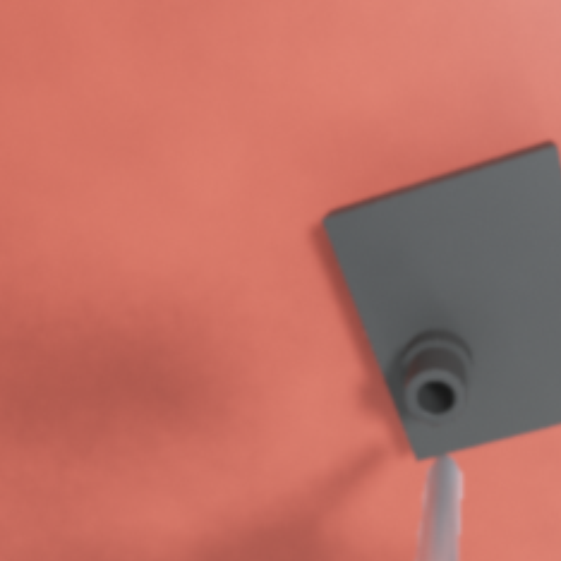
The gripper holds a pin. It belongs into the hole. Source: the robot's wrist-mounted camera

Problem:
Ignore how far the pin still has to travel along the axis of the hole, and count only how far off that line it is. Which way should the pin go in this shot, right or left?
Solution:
It should go left.
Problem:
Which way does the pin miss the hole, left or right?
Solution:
right
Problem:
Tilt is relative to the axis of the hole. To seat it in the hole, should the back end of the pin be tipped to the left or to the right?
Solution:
right
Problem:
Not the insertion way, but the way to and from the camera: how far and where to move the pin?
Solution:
15.3 mm closer to the camera
